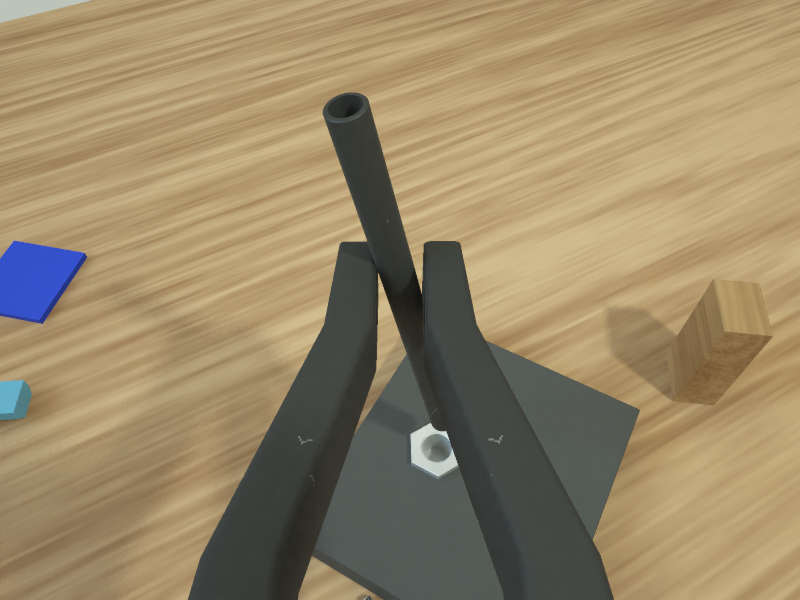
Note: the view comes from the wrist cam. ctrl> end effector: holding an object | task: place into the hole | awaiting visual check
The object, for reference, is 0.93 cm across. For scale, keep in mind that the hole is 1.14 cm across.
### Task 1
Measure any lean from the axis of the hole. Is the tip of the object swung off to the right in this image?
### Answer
Yes.

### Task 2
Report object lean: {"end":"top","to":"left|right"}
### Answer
{"end":"top","to":"left"}

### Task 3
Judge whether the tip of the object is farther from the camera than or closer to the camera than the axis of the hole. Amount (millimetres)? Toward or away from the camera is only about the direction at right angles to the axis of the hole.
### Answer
farther, 1.7 mm

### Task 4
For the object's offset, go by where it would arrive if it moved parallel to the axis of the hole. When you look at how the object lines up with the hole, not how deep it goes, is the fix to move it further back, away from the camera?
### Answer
No

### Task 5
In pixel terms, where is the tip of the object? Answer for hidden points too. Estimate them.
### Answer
(443, 419)

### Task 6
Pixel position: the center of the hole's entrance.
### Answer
(437, 446)

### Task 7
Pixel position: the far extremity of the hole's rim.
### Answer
(438, 433)

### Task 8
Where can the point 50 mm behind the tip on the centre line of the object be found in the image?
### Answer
(420, 345)

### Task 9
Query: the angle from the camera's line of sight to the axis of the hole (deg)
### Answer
24°

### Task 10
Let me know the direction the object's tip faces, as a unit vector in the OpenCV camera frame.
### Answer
[0.19, 0.59, 0.78]

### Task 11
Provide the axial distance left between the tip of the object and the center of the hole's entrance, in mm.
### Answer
20.6 mm

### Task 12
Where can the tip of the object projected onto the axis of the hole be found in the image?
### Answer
(439, 423)

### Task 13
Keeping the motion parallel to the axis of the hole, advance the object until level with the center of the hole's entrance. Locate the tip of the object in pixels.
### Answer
(440, 443)
